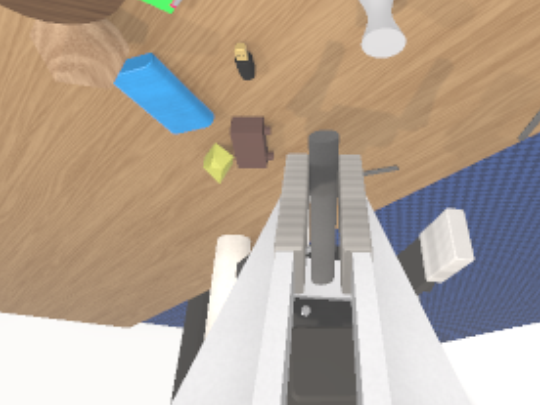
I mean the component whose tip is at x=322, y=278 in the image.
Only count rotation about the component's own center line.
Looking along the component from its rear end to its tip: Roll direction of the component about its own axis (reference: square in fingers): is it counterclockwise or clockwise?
Counterclockwise
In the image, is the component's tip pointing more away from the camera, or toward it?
Away
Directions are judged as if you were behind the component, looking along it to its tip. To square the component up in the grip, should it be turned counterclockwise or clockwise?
Clockwise
